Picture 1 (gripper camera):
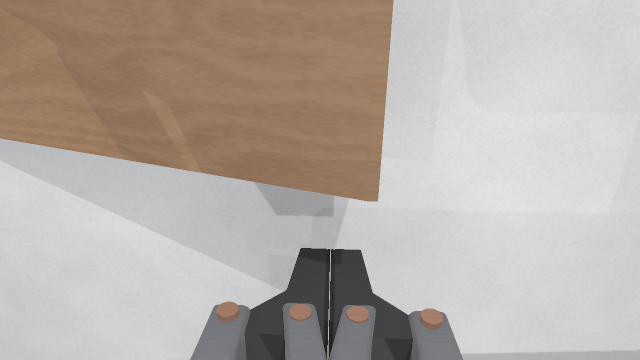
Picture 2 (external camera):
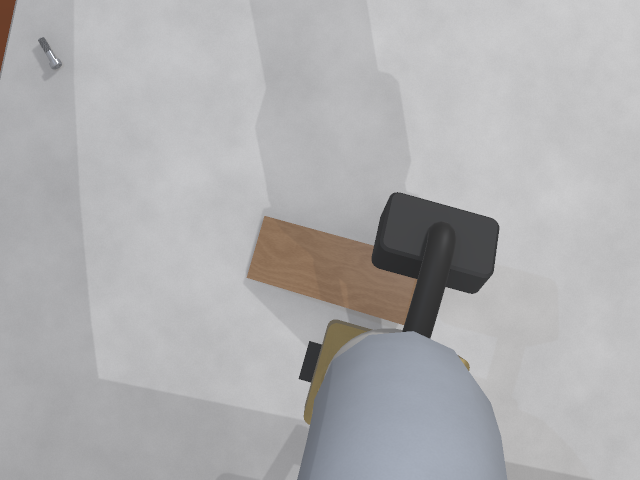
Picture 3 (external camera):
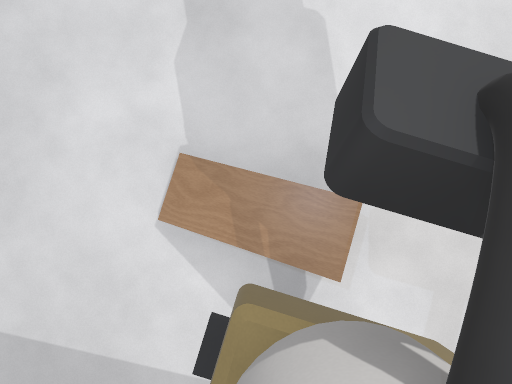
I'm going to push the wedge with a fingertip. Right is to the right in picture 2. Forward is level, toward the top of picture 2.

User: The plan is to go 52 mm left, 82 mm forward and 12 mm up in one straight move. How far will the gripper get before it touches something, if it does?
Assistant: About 40 mm
